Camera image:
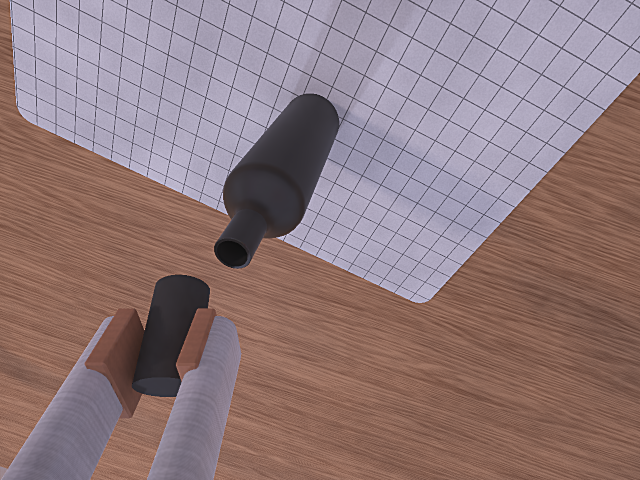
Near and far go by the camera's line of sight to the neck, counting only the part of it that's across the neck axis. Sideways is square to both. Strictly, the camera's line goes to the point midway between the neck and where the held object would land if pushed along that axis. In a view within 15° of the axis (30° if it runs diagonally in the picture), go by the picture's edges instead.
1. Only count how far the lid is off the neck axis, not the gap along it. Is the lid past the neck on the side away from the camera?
Yes
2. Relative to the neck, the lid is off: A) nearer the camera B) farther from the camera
B
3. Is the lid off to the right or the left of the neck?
It's off to the left.
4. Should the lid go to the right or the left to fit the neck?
It should go to the right.
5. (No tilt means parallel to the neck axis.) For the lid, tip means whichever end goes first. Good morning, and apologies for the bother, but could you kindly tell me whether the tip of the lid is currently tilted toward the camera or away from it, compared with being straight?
Toward
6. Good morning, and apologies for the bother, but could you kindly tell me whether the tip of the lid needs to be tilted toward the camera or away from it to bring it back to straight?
Away
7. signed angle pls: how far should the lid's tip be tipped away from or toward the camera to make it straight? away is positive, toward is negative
+7°
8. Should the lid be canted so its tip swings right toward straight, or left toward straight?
Right
